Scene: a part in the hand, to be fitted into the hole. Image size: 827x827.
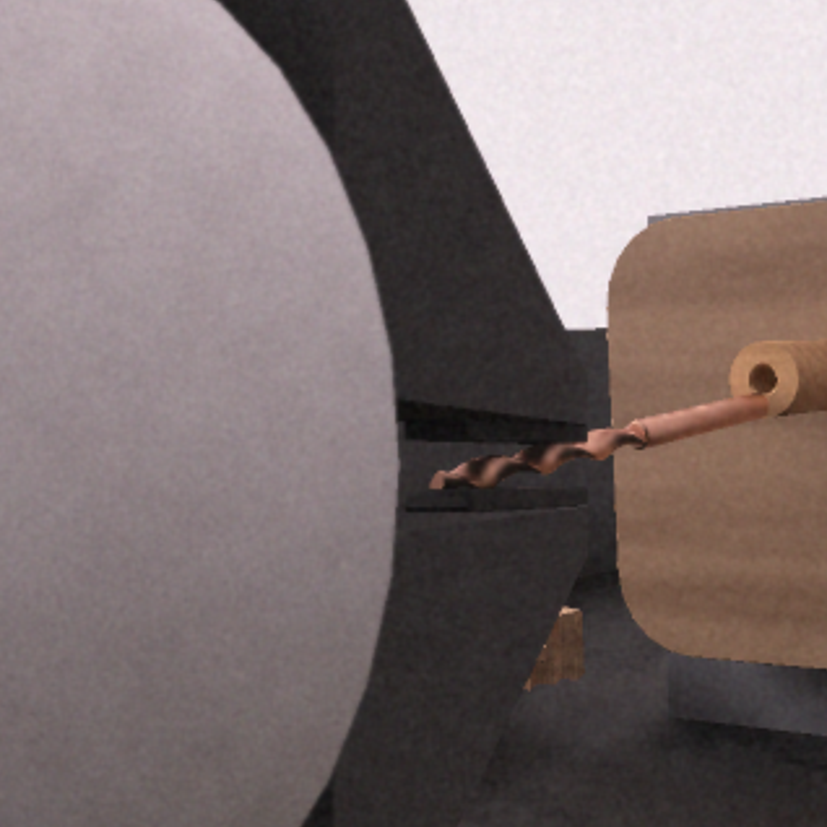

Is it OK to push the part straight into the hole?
Not yet. Tilt the part's back end 5 degrees up in the image and 8 degrees towards the camera, pivoting on its leading end. Move the part 3.0 mm up in the image. Then guide it straight in.
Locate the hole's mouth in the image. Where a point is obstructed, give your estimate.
[763, 379]
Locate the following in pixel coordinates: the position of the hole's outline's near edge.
[776, 378]
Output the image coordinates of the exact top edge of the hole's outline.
[762, 365]
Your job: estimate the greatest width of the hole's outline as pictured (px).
29 px
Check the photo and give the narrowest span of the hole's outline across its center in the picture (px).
25 px
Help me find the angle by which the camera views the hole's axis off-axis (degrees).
28 degrees
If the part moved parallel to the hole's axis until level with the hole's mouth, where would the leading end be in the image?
[764, 404]
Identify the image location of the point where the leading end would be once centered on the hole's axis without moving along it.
[757, 380]
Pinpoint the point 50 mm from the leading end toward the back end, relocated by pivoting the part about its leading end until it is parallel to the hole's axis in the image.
[501, 433]
